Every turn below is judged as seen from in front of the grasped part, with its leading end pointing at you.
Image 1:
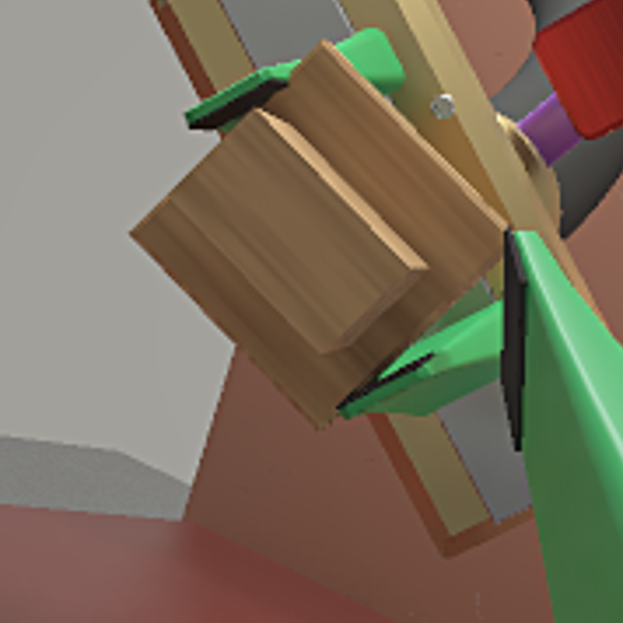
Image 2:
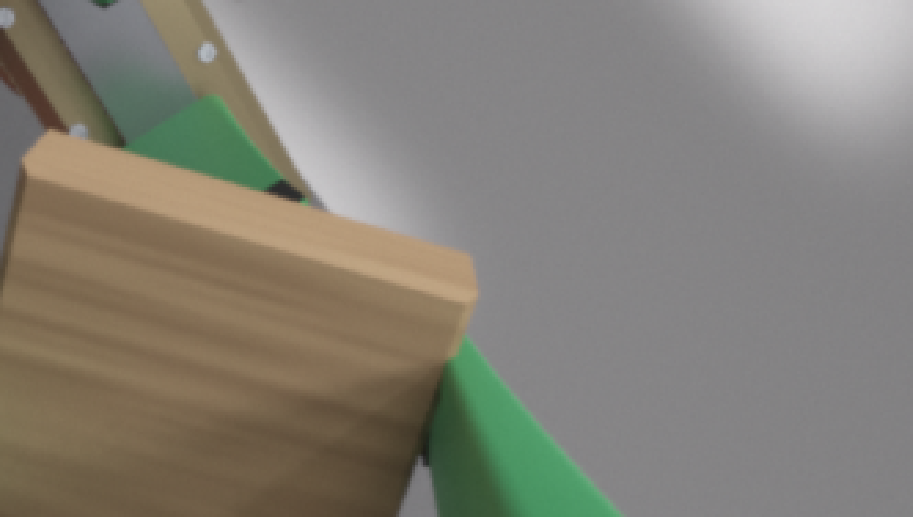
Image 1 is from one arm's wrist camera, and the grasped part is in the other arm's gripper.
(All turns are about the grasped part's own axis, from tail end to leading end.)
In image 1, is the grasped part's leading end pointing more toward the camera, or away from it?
toward
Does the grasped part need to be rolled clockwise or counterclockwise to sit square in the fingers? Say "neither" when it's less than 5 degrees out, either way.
clockwise
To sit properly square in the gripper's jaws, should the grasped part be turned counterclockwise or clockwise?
clockwise
